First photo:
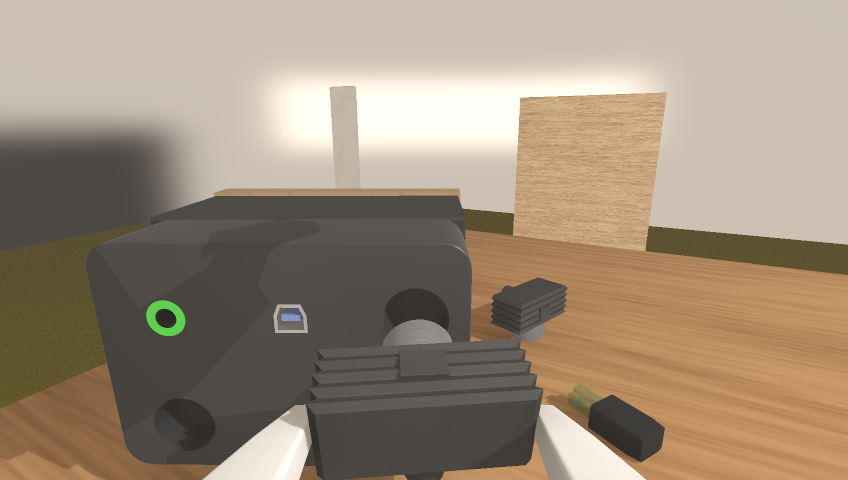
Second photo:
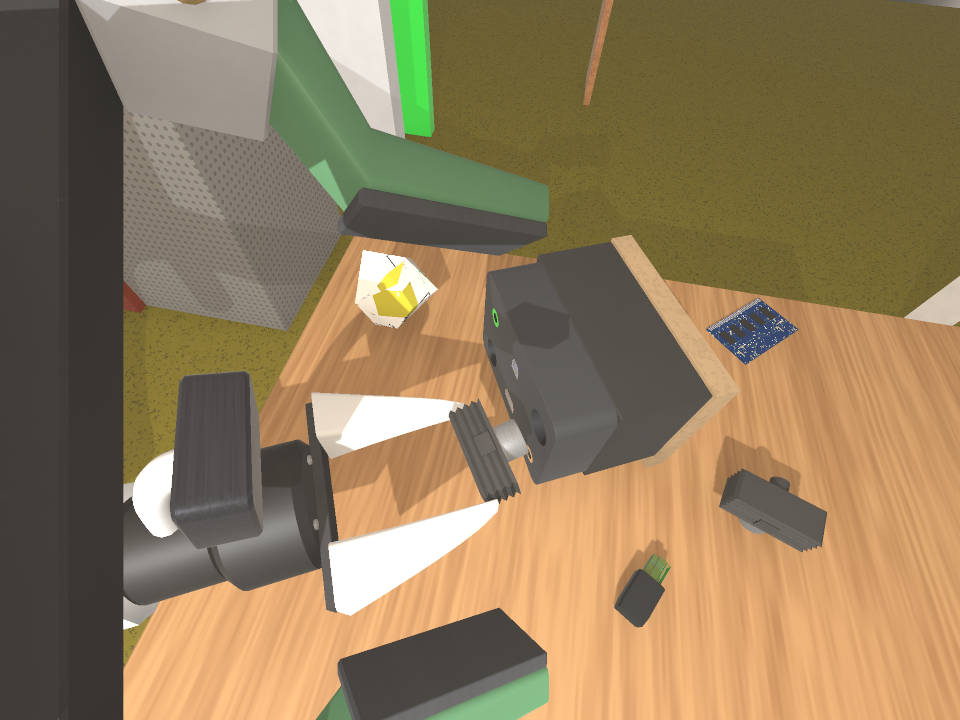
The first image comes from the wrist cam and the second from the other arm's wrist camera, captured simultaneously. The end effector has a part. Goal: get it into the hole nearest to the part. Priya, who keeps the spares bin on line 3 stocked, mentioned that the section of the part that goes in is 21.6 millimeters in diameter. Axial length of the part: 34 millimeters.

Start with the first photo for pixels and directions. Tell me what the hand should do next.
Tilt the part's back end 6.9° left and 10.8° closer to the camera, pivoting on its tip. Shift the part 0.10 cm left and 0.40 cm closer to the camera. Then push it straight in.
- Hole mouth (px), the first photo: (416, 319)
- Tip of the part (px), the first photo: (417, 346)
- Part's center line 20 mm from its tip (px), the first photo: (422, 397)
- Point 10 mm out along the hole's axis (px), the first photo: (414, 333)
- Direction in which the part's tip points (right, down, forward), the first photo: [-0.09, -0.44, 0.89]
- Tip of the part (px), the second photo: (520, 435)
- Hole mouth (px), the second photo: (538, 427)
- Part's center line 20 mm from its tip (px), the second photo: (489, 450)
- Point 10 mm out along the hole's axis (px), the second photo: (522, 431)
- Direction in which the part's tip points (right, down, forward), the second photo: [0.91, -0.40, 0.07]
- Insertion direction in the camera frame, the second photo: [0.96, -0.21, 0.18]
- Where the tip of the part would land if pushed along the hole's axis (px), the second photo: (537, 431)
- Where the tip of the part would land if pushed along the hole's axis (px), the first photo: (418, 330)

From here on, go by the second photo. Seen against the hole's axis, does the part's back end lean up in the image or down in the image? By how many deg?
9.7° down

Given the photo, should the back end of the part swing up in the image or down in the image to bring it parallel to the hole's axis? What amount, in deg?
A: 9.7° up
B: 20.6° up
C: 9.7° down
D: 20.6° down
A
